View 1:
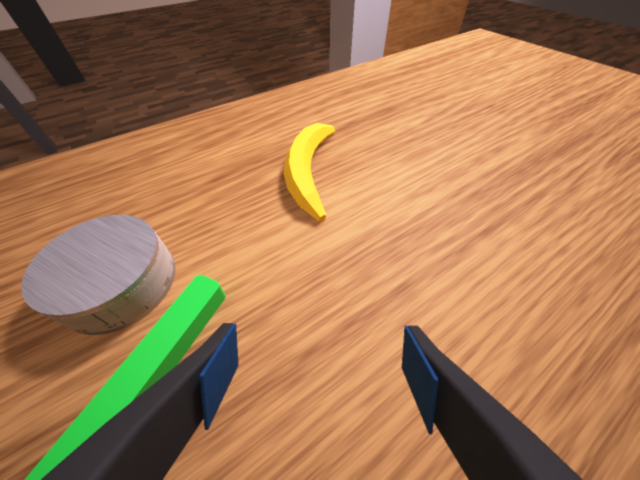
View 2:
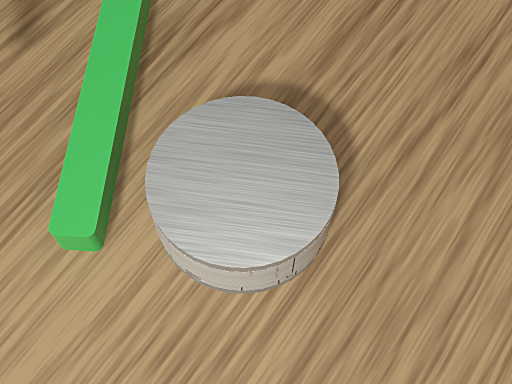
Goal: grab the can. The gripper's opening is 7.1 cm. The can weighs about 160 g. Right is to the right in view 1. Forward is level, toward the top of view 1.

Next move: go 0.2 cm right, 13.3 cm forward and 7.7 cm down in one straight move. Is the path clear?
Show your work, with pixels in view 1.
Path of the gripper's tip: (319, 345) to (322, 228)
Height above the table: 7.5 cm to -0.3 cm
After 13.4 cm, a finger hits the table at (279, 246).
Answer: No.
